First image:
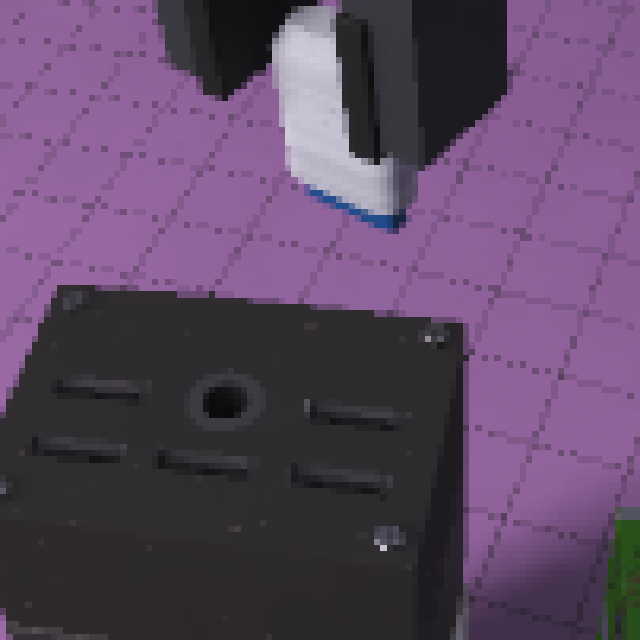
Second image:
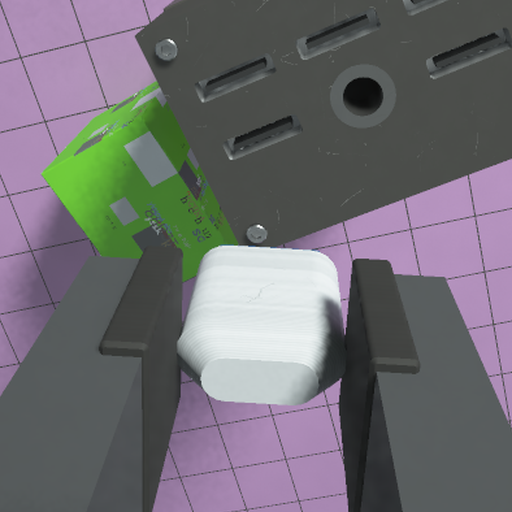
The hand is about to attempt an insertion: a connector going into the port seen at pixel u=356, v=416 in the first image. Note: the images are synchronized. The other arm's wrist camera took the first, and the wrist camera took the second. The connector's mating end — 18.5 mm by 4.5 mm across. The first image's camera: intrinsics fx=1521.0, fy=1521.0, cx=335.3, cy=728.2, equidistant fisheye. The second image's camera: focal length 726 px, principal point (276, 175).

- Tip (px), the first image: (356, 207)
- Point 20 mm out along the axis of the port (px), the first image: (351, 341)
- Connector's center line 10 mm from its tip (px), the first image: (351, 163)
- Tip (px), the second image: (269, 258)
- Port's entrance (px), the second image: (262, 137)
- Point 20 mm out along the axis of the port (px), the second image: (256, 167)
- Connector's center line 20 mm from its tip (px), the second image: (265, 312)
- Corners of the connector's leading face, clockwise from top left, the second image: (218, 243), (320, 249), (319, 272), (218, 266)
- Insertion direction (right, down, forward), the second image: [0.04, -0.36, 0.93]
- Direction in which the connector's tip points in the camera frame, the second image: [0.02, -0.32, 0.95]
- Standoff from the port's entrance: 43.2 mm
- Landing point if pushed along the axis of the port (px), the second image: (278, 172)
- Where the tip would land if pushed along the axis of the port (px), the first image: (366, 378)

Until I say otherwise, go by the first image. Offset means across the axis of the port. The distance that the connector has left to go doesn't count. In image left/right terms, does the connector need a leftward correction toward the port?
Yes

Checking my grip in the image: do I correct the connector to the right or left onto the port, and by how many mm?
Left, 2.4 mm

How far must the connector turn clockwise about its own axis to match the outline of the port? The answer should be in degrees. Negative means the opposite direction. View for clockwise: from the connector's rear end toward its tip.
-27

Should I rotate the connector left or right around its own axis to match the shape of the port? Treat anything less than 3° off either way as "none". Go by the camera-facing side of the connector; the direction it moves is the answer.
Right

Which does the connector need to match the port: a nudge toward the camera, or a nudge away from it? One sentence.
It needs a nudge toward the camera.

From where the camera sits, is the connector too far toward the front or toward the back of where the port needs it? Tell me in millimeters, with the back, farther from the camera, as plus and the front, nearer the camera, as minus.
+9.2 mm

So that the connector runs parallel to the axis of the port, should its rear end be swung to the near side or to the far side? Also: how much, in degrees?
2° to the far side

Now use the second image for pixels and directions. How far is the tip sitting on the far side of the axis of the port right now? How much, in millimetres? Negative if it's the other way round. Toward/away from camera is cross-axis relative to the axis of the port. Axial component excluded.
8.2

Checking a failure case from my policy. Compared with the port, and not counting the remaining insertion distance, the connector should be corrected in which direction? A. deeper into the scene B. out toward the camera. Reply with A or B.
B
